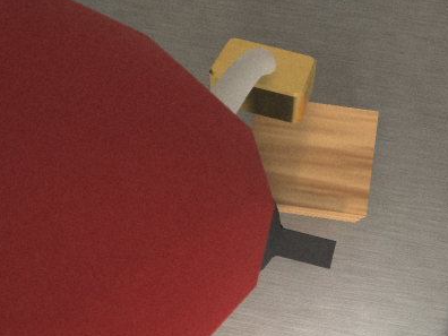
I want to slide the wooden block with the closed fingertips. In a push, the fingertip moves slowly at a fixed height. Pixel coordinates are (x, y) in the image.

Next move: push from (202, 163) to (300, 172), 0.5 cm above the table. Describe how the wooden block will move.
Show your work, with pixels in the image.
In the image, it goes mostly right.
The center of mass is at (311, 165). Projected to the push's height, it's at (311, 173).
The push's line passes through the center of mass.
Pushing right, through the center of mass, slides it with almost no turn.
Answer: It slides along with almost no turn.
